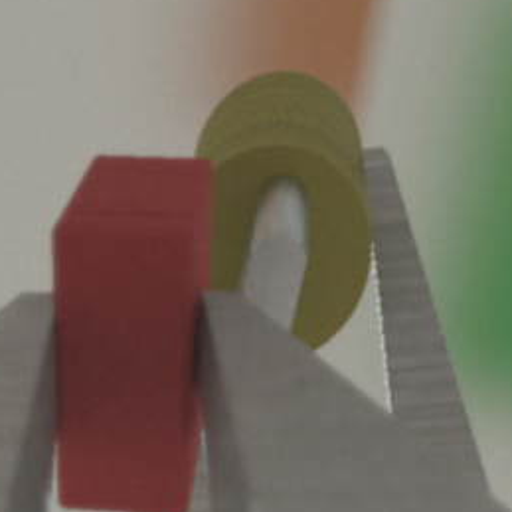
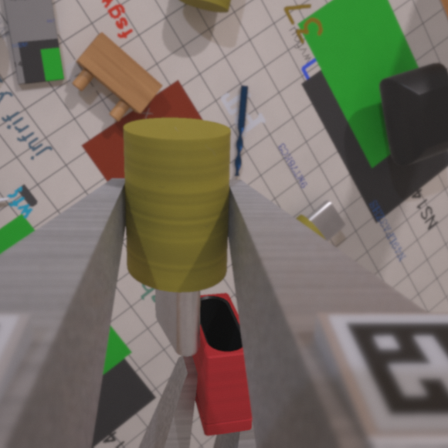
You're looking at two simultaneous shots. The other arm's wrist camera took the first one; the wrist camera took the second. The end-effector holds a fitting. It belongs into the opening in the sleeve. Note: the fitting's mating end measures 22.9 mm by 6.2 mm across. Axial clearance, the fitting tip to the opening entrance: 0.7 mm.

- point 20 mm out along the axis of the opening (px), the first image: (169, 229)
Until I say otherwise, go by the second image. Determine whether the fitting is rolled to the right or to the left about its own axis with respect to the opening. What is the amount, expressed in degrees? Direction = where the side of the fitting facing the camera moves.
right, 9.8°
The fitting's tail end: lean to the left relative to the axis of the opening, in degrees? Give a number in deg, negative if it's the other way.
0.4
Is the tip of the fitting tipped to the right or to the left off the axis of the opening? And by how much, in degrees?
right, 0.4°
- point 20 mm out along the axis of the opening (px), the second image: (220, 255)
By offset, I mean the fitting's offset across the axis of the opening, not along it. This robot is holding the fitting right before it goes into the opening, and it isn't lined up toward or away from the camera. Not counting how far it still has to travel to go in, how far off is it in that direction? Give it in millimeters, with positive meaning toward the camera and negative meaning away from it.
+6.9 mm
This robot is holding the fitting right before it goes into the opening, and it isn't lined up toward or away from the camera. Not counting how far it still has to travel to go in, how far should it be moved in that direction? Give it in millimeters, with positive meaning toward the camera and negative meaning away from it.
-6.9 mm
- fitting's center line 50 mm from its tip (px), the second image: (176, 148)
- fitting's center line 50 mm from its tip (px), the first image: (276, 180)
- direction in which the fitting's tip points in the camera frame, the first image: [-0.12, 0.41, -0.91]
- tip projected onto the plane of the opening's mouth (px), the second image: (176, 335)
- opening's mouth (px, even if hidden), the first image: (151, 285)
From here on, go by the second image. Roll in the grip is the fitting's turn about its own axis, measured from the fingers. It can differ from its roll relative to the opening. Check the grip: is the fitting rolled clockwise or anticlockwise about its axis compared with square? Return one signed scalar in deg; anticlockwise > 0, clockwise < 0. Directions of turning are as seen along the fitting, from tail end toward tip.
19.1
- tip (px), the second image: (176, 333)
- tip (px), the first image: (263, 325)
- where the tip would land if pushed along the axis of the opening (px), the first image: (263, 327)
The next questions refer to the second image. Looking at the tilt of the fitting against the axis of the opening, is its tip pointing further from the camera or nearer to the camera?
nearer
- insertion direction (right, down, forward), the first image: [-0.13, 0.36, -0.92]
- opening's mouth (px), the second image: (218, 321)
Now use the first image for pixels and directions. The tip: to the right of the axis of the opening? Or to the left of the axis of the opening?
right
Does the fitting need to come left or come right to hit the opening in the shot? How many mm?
Left, 13.1 mm
